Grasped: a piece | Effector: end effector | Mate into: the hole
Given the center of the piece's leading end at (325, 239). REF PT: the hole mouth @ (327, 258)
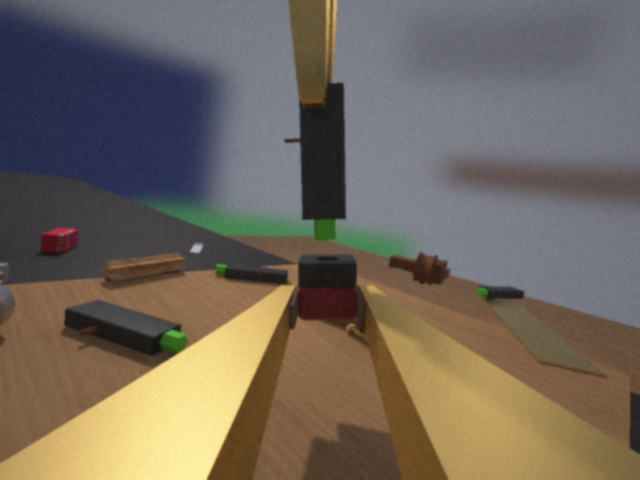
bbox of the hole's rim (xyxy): [315, 256, 339, 260]
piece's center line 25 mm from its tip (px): (323, 182)
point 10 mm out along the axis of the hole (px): (327, 235)
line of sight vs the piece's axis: 85 deg
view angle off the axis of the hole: 80 deg
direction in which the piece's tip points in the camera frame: [0.02, 1.00, 0.08]
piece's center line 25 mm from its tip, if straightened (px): (325, 182)
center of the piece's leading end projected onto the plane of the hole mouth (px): (325, 257)
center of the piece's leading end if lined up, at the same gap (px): (327, 240)

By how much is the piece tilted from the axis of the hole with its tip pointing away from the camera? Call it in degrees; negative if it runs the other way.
-2

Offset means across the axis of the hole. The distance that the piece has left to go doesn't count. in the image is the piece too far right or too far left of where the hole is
too far left

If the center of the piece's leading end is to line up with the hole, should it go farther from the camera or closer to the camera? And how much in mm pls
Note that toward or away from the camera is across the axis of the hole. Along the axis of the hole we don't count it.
Can't tell exactly from this view: somewhere between 13 mm closer and 2 mm closer. A closer look or another angle would help.
